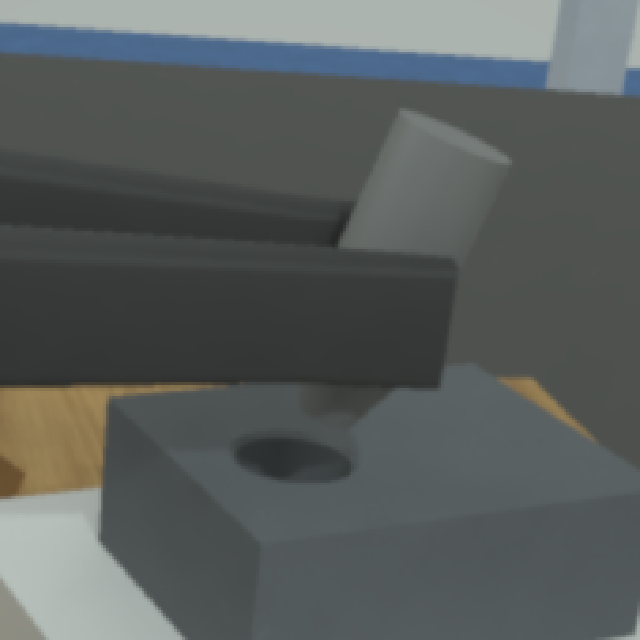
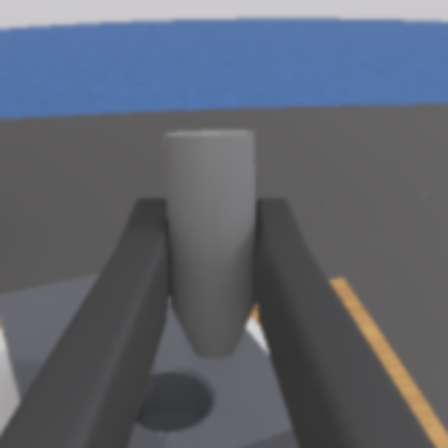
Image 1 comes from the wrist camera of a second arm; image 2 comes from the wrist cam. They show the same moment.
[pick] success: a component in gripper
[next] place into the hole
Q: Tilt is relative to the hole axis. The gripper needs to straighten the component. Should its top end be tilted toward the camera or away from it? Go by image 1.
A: toward
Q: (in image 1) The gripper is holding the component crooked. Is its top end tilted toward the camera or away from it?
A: away
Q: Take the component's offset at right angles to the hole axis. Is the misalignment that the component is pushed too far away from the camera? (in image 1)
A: No
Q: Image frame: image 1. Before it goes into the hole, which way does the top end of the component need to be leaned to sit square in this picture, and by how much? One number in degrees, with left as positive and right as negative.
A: 17°
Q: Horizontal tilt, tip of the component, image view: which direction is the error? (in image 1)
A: Left
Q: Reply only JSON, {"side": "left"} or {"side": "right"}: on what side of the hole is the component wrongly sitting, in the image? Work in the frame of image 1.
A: {"side": "right"}
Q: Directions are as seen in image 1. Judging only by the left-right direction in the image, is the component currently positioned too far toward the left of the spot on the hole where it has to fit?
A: No
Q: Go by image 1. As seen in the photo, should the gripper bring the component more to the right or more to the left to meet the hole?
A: It should bring it more to the left.
